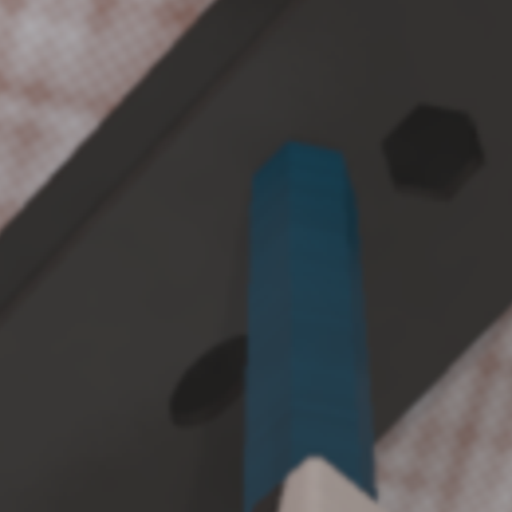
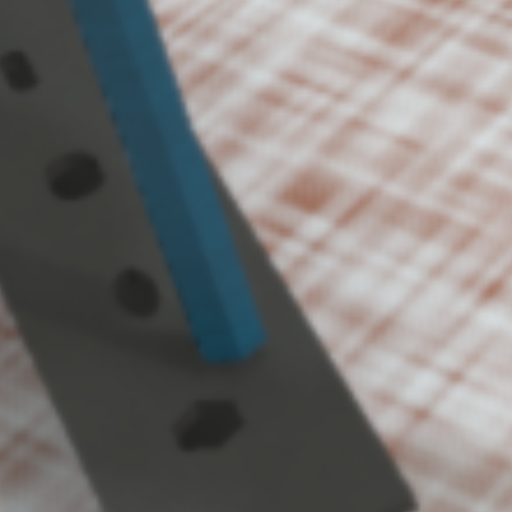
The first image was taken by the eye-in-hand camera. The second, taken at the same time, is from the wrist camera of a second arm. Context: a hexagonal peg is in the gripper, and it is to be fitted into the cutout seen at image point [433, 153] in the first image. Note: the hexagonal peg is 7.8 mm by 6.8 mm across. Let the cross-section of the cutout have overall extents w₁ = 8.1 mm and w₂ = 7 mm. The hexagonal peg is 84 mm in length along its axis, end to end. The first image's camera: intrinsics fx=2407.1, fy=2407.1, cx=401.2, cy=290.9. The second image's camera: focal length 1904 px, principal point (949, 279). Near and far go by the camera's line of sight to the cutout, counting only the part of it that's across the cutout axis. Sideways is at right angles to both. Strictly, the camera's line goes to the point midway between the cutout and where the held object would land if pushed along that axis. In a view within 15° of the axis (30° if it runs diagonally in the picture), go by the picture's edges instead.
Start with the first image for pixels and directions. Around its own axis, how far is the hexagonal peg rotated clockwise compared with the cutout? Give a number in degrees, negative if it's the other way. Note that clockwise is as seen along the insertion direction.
0
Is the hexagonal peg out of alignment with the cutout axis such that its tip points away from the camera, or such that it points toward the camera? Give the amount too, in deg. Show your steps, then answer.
Tip at (304, 185)
30 mm back along its center line: (309, 384)
If it were straight, that would be at (372, 341)
The difference has a component of 11.8 px away from the camera
At about 14.92 px/mm, that's 11.8 / 14.92 = 0.8 mm
Its tail end leans asin(0.8 / 30) = 2° that way, so its tip points toward the camera
Answer: 2° toward
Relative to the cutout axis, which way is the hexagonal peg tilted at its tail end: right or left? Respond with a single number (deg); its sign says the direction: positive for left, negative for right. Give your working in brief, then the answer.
Tip at (304, 185)
30 mm back along its center line: (309, 384)
If it were straight, that would be at (372, 341)
The difference has a component of 77.0 px left
At about 16.36 px/mm, that's 77.0 / 16.36 = 4.7 mm
Its tail end leans asin(4.7 / 30) = 9° that way, so its tip points right
Answer: +9
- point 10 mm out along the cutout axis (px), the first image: (460, 196)
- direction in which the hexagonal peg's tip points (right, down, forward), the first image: [-0.05, -0.45, 0.89]
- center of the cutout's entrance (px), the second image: (207, 424)
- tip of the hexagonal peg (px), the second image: (233, 345)
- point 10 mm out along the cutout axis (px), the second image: (182, 364)
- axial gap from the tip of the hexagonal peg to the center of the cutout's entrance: 1.9 mm
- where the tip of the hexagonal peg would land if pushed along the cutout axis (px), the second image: (237, 357)
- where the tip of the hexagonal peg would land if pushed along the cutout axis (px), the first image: (300, 176)
